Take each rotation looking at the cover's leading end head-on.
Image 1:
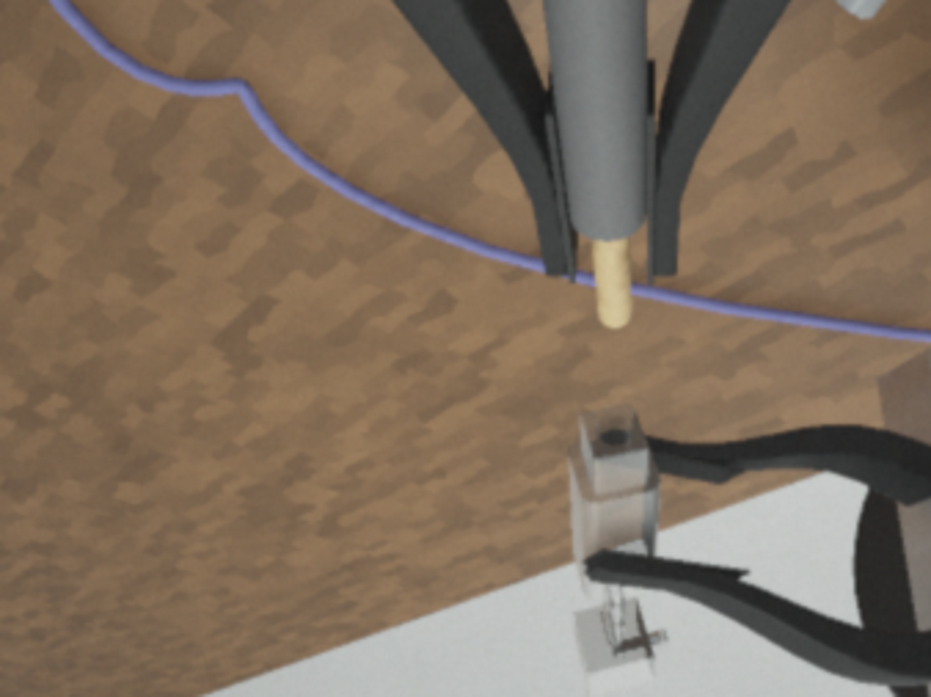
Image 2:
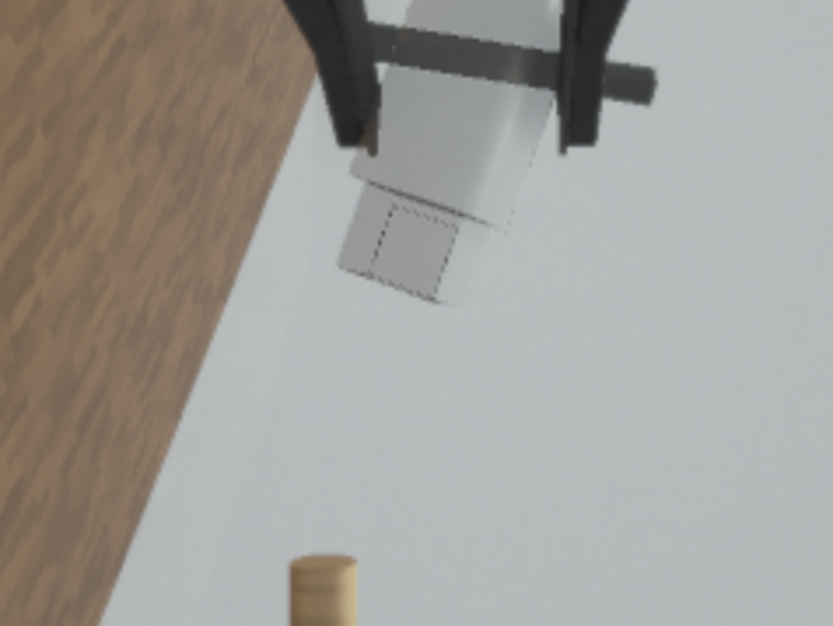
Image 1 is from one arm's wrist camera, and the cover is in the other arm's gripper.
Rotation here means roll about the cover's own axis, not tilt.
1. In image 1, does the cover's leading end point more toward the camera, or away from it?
Toward
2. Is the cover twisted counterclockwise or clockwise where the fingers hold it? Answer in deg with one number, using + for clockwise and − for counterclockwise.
-16
